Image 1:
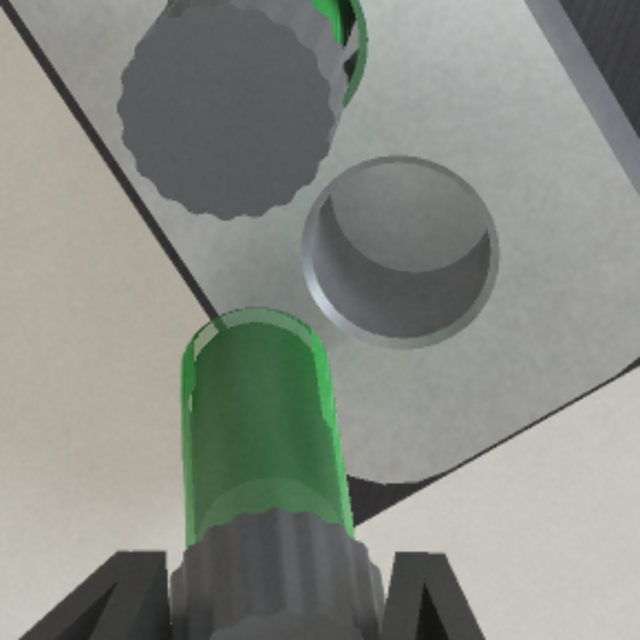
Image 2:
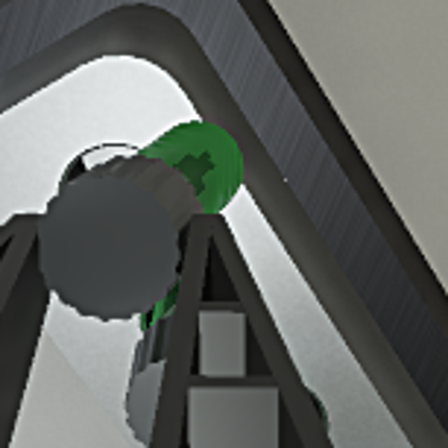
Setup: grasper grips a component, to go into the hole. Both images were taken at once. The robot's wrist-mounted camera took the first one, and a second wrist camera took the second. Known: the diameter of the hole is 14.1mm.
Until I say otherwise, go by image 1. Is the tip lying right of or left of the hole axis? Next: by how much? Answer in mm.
Left, 8.4 mm
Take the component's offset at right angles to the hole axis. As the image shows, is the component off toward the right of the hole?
No
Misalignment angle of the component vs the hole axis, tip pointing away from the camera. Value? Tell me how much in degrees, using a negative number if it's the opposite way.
-7
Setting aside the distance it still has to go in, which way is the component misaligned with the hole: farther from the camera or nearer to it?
Farther
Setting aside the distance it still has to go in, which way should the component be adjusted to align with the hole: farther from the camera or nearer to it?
Nearer
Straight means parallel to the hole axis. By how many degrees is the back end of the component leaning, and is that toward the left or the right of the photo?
10°, toward the right.
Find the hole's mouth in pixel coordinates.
[400, 254]
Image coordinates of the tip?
[255, 369]
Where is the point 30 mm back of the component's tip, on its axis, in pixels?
[273, 574]
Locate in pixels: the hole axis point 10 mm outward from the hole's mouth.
[393, 289]
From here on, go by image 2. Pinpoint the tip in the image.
[198, 166]
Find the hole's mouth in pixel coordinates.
[117, 200]
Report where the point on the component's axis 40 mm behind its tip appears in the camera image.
[121, 236]
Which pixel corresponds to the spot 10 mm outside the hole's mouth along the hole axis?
[109, 229]
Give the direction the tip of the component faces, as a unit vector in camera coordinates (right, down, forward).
[0.15, -0.25, 0.96]
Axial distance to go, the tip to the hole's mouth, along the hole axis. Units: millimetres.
7.0 mm
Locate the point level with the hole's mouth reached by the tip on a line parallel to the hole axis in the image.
[201, 147]
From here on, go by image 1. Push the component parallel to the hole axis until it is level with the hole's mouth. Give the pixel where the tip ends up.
[264, 343]
